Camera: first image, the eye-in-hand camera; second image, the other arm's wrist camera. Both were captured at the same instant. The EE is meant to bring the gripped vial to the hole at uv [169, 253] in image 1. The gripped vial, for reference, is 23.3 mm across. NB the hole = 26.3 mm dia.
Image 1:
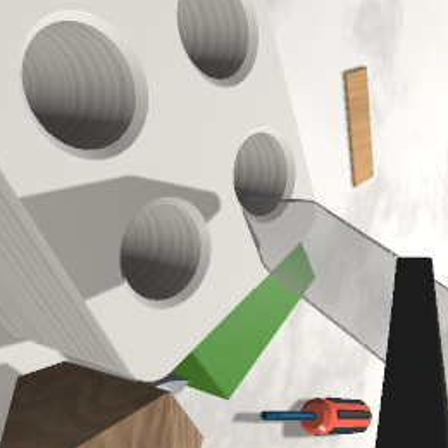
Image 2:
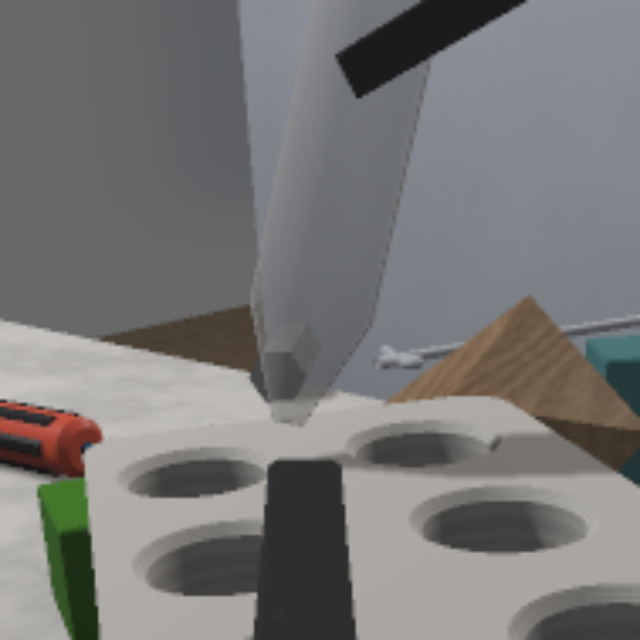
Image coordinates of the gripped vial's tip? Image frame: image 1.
(250, 206)
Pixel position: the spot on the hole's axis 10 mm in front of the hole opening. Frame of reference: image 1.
(197, 260)
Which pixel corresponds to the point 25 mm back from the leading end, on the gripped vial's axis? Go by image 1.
(304, 245)
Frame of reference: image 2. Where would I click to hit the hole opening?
(422, 442)
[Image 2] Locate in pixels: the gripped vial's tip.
(287, 422)
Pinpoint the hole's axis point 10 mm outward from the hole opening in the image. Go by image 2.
(420, 392)
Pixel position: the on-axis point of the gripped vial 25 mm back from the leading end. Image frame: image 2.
(315, 291)
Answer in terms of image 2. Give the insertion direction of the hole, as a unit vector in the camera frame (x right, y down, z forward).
[0.07, 0.94, 0.33]
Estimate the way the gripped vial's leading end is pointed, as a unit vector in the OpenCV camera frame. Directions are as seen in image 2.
[-0.21, 0.97, 0.11]
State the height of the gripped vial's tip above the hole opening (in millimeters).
7.3
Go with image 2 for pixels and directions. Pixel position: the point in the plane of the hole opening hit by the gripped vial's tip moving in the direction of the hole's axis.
(289, 459)
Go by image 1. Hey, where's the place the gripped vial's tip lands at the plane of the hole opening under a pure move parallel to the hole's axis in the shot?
(231, 203)
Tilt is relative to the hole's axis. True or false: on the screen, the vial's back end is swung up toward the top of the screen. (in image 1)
False
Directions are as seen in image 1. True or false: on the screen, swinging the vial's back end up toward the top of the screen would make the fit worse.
False
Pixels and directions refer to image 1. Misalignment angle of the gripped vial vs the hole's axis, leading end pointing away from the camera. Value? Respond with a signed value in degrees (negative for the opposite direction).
+8
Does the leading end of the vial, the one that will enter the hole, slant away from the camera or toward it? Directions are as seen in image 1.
away
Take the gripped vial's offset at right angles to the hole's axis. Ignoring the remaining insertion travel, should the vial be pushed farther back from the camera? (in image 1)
No.
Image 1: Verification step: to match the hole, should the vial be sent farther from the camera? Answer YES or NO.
NO
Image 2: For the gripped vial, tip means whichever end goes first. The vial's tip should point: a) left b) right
b
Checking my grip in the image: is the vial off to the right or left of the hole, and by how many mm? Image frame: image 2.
Left, 25.5 mm
